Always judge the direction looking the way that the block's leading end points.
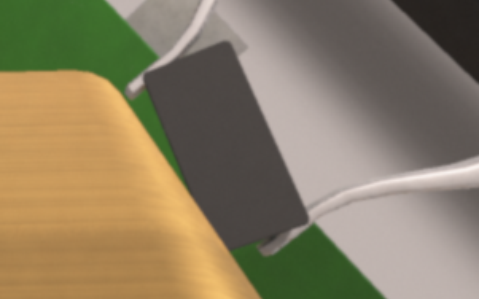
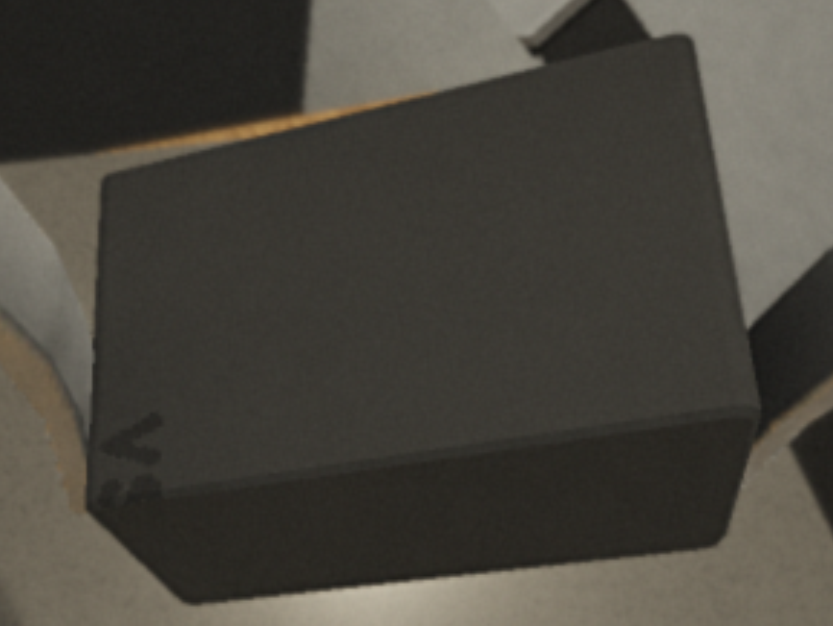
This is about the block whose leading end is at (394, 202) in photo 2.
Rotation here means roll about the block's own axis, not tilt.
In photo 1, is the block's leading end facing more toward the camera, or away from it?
toward

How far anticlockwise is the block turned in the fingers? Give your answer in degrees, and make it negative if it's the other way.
18

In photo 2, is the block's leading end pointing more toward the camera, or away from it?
away
